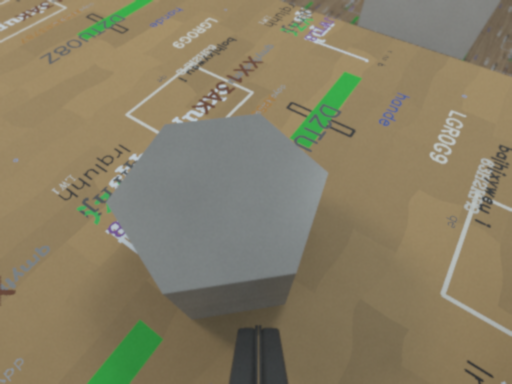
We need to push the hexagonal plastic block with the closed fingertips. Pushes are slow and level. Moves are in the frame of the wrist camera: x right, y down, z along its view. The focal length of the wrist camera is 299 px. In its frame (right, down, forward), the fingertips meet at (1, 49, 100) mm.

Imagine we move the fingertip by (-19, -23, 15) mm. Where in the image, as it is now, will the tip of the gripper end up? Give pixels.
(209, 260)

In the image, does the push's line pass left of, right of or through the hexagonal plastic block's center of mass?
Left of it

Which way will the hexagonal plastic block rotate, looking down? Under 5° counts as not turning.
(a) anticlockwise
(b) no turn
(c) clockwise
c
